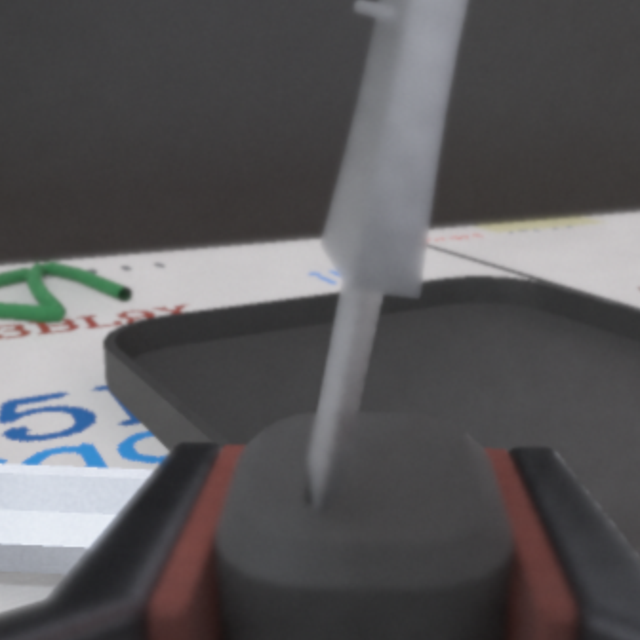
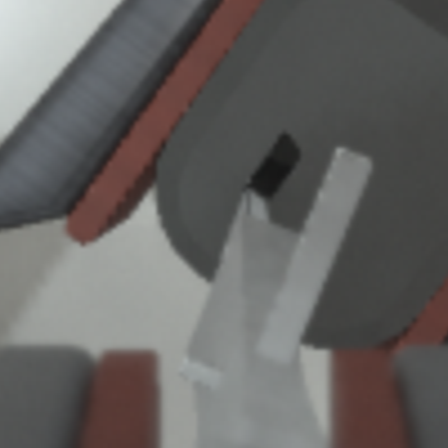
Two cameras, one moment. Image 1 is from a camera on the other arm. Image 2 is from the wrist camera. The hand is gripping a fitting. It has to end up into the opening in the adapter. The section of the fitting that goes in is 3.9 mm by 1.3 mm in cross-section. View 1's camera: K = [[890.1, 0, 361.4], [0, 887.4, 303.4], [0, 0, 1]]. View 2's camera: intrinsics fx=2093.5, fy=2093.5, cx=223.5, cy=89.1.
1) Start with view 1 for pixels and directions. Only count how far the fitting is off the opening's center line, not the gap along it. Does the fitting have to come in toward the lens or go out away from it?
out
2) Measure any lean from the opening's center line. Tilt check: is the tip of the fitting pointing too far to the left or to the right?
left
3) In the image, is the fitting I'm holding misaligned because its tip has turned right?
No
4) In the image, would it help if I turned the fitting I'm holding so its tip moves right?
Yes
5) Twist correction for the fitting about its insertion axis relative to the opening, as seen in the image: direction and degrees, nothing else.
clockwise 13°
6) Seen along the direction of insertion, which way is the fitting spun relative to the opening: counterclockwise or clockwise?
It's spun counterclockwise.
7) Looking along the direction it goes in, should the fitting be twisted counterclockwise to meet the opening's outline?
No.
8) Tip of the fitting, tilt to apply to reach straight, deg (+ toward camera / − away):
2°
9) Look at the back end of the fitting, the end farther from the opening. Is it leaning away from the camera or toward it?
Toward it
